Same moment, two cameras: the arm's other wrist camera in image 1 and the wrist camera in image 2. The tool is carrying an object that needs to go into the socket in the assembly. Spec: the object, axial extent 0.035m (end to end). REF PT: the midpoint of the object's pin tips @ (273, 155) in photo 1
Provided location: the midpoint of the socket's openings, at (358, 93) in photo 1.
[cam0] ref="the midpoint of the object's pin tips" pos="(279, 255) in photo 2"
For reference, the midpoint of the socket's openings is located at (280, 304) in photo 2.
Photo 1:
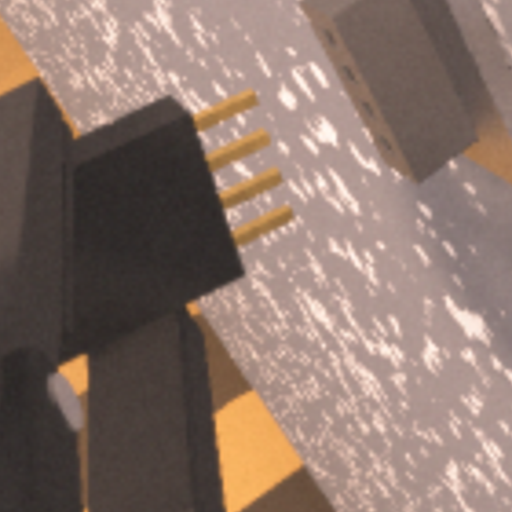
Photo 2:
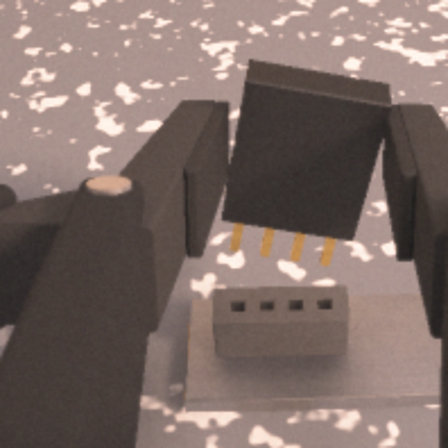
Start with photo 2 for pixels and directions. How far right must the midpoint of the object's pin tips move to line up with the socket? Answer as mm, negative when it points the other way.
0
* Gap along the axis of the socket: 12 mm
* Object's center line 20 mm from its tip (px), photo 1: (111, 232)
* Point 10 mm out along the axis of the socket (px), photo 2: (279, 263)
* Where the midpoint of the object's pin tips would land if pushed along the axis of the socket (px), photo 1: (359, 93)
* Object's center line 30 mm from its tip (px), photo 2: (313, 108)
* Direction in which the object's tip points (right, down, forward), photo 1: [0.90, -0.42, 0.13]
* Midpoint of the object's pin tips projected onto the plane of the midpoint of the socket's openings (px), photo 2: (281, 305)
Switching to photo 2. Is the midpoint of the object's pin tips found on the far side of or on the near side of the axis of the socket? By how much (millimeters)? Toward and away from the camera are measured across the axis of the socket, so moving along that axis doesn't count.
0 mm
